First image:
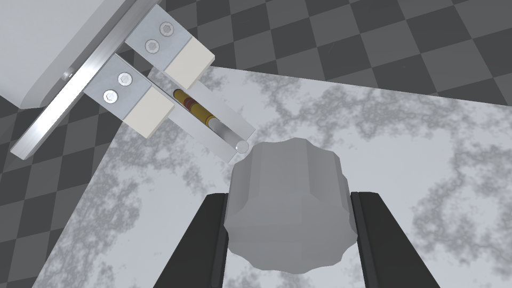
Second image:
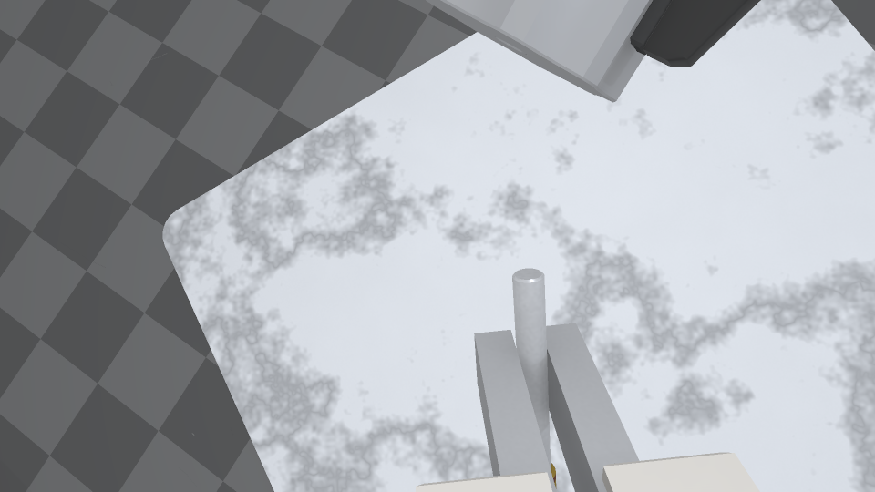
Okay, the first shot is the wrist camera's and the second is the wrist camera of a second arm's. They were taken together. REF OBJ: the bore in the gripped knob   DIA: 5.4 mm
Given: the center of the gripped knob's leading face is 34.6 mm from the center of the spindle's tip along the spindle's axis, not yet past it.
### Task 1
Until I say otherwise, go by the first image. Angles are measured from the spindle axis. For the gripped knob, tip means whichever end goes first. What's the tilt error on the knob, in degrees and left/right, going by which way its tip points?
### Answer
24° right

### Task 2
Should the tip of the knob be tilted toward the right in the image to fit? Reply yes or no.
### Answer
no

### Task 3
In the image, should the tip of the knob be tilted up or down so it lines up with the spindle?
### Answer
down

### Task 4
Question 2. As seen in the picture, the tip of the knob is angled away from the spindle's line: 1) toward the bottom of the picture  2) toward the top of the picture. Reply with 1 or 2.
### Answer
2
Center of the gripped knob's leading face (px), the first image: (288,181)
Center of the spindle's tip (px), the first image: (242,147)
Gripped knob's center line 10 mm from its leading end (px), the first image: (288,208)
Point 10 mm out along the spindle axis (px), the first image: (252,155)
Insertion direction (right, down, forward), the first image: [-0.38, -0.27, 0.89]
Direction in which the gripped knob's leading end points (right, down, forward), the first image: [0.06, -0.63, 0.77]
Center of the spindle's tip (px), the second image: (528,273)
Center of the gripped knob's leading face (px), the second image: (510,45)
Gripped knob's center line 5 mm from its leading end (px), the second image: (529,10)
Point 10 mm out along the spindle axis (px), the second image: (525,214)
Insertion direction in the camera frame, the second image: [0.10, 0.93, 0.35]
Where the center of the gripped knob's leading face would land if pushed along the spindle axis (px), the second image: (521,271)
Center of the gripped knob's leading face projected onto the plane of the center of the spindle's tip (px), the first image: (246,147)

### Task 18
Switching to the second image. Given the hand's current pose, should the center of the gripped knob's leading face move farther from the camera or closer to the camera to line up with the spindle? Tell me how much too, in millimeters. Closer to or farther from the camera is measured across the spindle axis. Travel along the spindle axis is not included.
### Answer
0.9 mm closer

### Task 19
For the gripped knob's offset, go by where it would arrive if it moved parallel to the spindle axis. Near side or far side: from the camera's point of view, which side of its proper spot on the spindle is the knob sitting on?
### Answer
Far side

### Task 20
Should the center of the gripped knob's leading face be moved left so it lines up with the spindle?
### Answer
No

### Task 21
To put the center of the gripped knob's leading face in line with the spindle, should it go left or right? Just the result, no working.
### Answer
Right
